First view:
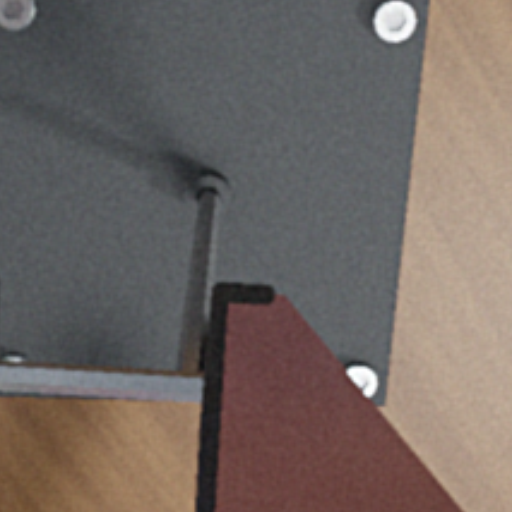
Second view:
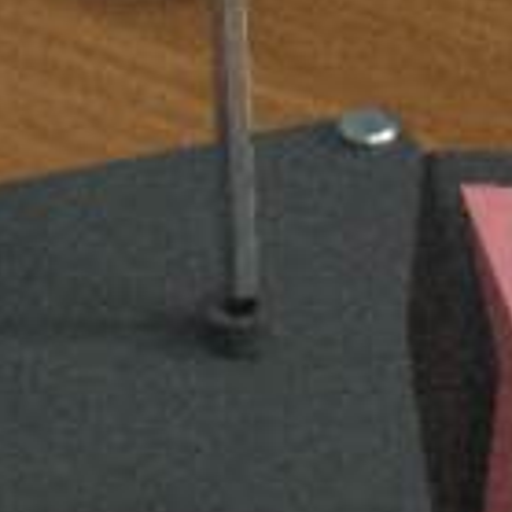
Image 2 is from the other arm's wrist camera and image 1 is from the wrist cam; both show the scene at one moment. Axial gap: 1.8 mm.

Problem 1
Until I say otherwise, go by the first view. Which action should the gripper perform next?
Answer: Swing the held piece's rear end 4.8° right, pivoting on its tip. Then push it straight in.

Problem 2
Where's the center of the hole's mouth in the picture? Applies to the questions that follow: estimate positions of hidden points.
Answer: x=208, y=198

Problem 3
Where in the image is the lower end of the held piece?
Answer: x=210, y=201

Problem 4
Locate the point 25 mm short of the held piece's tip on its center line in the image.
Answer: x=203, y=255

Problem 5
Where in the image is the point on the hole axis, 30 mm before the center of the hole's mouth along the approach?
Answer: x=218, y=264

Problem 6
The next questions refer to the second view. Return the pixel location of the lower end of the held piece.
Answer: x=240, y=289

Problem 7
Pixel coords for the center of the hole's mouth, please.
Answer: x=238, y=304

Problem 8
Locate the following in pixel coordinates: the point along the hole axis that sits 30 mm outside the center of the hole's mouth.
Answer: x=251, y=38

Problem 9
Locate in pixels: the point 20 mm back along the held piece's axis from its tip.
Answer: x=232, y=119

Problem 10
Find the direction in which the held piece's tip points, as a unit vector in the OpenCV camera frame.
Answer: [0.08, 0.79, 0.61]

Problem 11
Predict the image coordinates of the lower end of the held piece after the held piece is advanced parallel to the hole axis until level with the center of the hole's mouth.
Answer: x=239, y=303

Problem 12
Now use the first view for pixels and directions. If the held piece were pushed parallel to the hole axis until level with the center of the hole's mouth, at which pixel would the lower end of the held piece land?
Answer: x=209, y=197
